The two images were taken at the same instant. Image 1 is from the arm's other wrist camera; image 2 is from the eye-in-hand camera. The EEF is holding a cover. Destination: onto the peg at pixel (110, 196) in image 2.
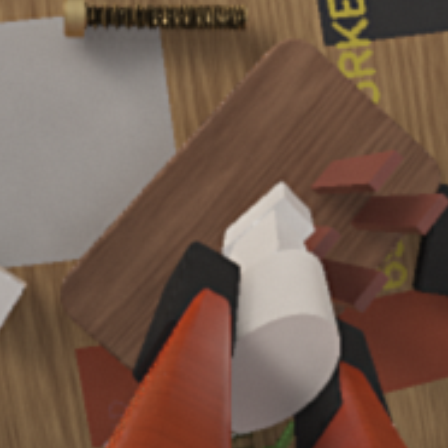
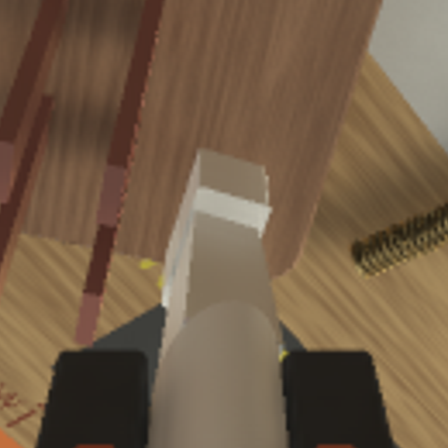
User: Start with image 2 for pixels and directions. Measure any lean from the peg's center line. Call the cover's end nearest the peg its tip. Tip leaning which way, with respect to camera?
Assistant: Away from the camera.

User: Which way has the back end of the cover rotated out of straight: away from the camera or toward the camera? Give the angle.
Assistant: Toward the camera, 17°

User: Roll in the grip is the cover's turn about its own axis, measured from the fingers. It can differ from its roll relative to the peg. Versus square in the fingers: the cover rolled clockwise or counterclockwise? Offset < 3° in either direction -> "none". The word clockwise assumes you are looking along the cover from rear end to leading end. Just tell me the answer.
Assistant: Clockwise

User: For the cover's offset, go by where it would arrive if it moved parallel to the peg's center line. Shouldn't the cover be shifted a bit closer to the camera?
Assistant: No

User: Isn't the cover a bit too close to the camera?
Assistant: Yes

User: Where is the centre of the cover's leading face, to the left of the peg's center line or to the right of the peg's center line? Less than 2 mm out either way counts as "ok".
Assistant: Right

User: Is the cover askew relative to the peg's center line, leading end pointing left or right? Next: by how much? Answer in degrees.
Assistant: 1° left

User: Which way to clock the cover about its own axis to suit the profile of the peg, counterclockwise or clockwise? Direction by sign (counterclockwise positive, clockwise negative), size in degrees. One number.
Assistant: 5

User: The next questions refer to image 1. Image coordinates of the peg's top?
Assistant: (322,248)

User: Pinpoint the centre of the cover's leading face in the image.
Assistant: (267,222)

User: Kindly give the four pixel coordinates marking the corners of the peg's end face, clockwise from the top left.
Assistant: (332,227), (341,235), (312,270), (303,261)

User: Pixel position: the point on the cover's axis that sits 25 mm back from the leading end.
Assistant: (268,252)

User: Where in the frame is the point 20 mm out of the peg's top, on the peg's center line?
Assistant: (349,253)

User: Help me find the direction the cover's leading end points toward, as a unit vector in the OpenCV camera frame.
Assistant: [0.00, 0.01, 1.00]

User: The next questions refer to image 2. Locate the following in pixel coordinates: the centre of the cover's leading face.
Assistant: (214,213)

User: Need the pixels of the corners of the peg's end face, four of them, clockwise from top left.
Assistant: (105,164), (126,168), (115,227), (95,222)

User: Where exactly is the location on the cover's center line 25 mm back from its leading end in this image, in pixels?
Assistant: (214,283)

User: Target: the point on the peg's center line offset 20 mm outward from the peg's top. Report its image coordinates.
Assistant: (90,286)

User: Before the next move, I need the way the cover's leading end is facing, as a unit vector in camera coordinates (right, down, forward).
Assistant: [0.00, -0.45, 0.89]

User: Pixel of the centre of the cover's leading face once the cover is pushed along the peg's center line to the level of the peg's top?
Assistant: (217,193)

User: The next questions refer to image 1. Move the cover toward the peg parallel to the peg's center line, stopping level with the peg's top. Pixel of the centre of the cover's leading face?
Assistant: (263,221)

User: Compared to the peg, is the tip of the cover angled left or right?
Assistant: Right.

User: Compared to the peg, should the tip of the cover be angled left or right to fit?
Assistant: Left.
